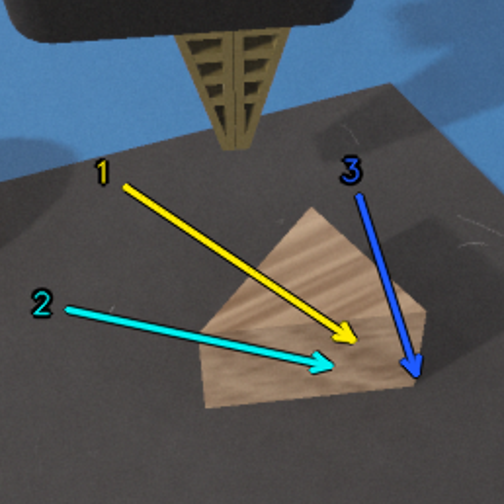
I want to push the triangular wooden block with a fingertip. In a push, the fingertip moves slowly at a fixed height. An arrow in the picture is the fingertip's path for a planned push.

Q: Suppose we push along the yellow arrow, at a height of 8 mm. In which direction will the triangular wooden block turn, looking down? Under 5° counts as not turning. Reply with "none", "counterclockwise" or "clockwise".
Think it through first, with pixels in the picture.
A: The push goes from [125, 187] to [352, 339].
In the picture, it goes mostly right.
The center of mass is at [311, 319]. Projected to the push's height, it's at [311, 324].
The push's line passes above the center of mass.
Pushing right, above the center of mass, turns it clockwise.
Answer: clockwise
